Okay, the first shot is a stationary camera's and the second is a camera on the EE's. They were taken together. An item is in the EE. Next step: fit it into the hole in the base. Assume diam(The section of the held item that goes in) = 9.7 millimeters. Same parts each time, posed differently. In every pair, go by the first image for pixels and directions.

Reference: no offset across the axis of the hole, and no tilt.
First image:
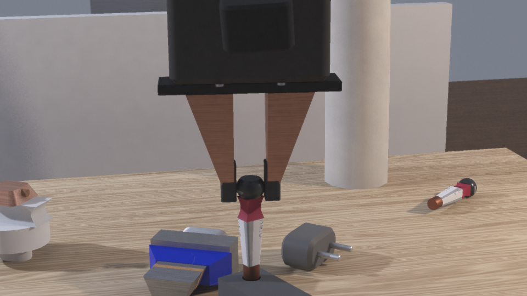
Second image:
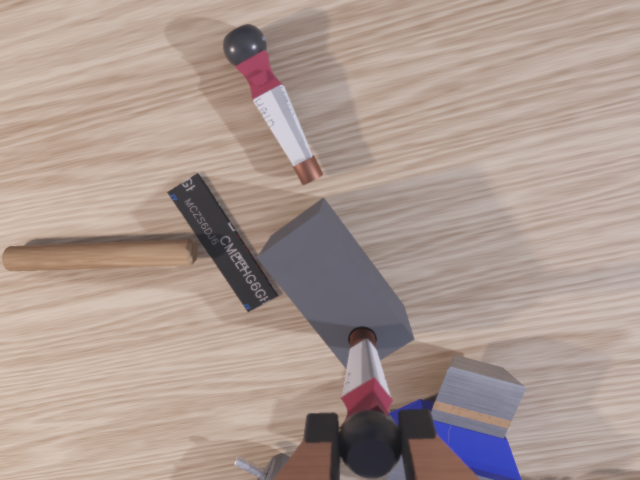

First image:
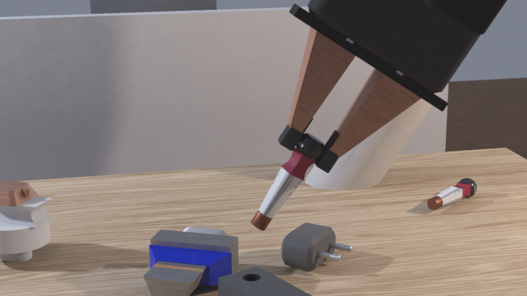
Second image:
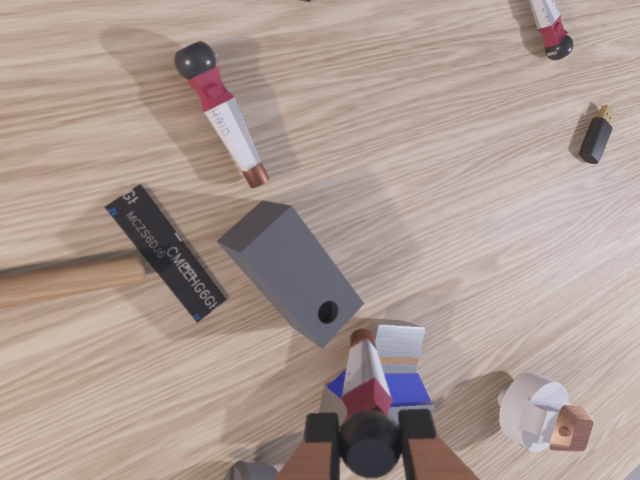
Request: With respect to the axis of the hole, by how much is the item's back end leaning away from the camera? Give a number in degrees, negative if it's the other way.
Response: 5.0
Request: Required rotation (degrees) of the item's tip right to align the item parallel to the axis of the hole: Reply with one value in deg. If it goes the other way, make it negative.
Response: 33.0
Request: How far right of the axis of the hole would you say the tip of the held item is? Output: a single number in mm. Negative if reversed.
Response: 3.9
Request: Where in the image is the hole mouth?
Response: (251, 277)

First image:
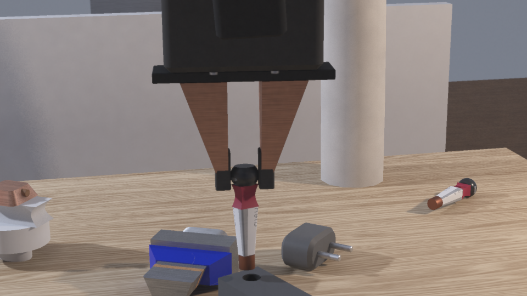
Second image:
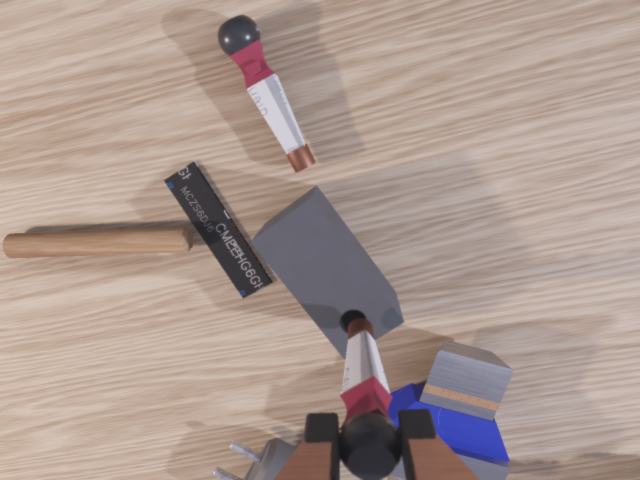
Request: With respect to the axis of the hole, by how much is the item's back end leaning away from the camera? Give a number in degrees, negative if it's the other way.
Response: 5.5
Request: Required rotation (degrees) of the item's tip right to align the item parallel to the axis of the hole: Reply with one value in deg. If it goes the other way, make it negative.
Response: -0.7
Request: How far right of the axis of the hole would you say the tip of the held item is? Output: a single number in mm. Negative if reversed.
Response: -2.6
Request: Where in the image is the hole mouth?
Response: (251, 277)

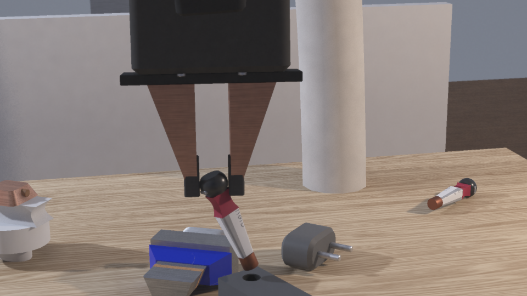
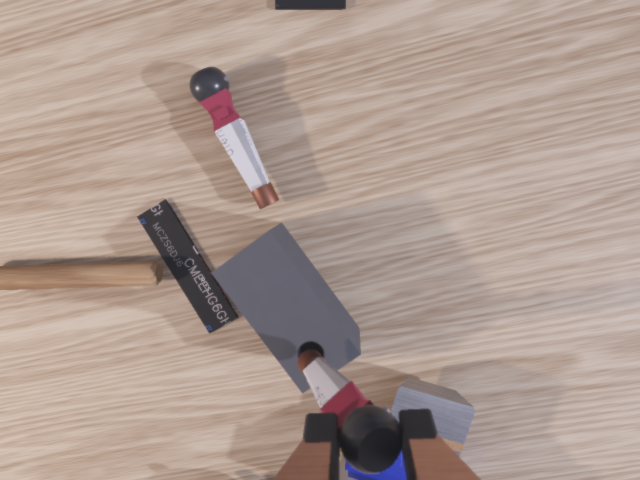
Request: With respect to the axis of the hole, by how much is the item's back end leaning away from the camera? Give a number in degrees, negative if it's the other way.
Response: -1.6
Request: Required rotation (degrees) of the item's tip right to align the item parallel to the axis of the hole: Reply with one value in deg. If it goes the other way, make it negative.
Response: -21.9
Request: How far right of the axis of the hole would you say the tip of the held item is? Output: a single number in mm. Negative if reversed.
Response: -0.1
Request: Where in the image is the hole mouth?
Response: (251, 277)

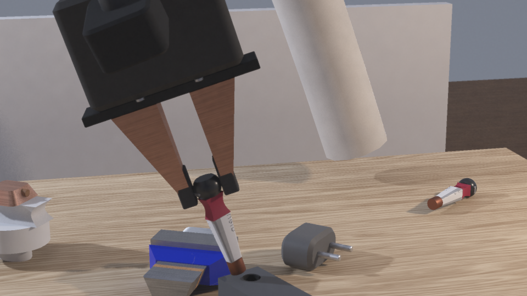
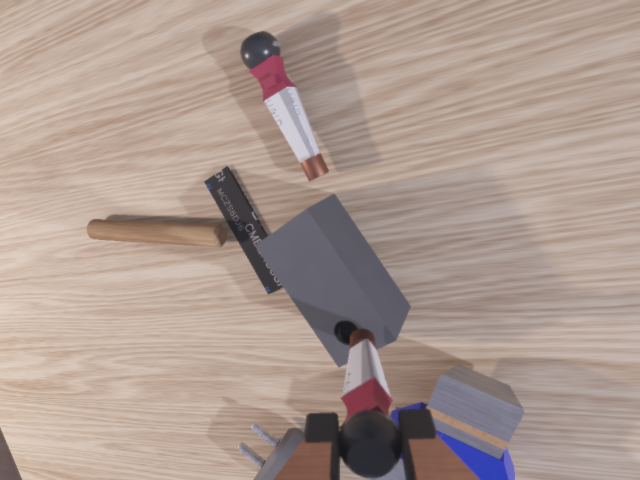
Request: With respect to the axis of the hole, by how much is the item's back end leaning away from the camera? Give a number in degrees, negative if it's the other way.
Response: -1.2
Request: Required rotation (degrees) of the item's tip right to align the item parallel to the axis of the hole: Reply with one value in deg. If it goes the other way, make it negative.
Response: -17.8
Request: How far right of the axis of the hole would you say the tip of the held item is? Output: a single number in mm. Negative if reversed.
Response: -7.7
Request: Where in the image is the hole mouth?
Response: (251, 277)

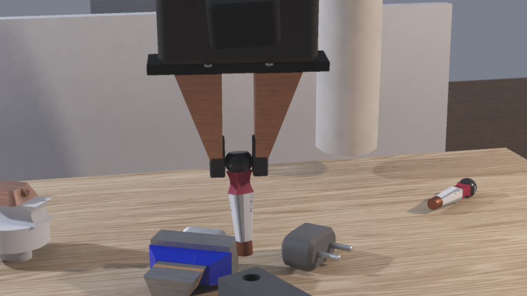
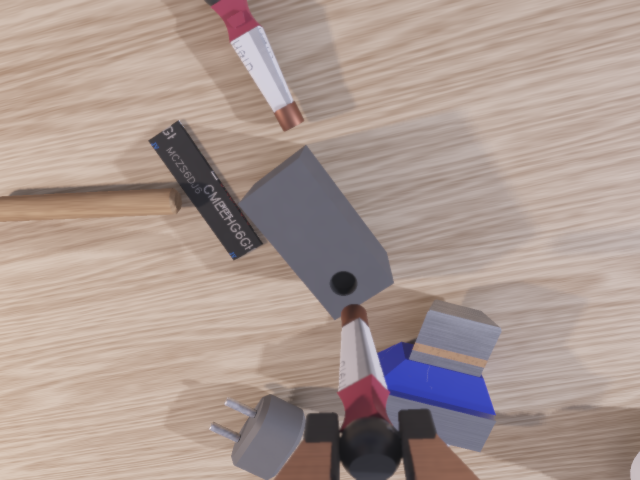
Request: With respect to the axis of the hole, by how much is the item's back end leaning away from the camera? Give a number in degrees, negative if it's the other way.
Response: 8.2
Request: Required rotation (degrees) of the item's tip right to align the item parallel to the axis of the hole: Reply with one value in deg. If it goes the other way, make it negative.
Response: -3.1
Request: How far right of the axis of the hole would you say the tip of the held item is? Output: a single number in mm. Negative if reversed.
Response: -3.7
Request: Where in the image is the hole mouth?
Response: (251, 277)
